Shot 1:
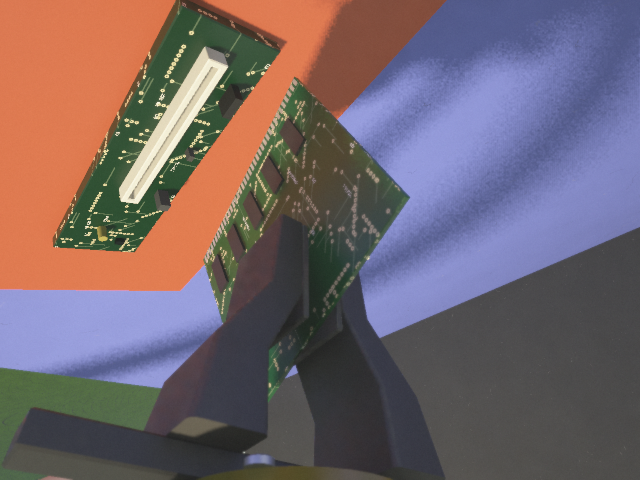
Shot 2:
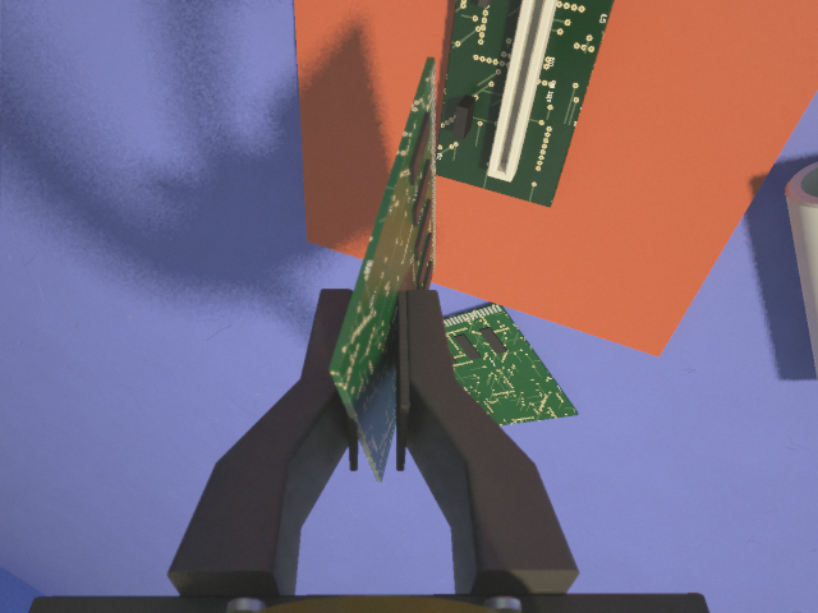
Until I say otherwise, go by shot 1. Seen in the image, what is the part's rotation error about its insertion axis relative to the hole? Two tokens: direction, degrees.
anticlockwise 1.9
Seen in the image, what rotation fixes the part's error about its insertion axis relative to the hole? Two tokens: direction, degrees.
clockwise 1.9
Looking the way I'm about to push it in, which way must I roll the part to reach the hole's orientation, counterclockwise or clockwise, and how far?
Clockwise, 1.9°.
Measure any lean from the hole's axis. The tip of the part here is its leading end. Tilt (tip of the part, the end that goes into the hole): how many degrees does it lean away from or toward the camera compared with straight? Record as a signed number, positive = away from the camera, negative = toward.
19.3°
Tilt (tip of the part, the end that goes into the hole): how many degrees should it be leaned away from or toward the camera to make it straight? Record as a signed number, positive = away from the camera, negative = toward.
-19.3°
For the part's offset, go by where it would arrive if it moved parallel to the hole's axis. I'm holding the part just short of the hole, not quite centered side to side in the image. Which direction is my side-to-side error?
Rightward.
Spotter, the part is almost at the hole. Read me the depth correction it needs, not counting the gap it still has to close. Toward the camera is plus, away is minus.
-13 mm
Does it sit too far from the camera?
No.
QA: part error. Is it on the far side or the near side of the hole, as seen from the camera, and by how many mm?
Near side, 13 mm
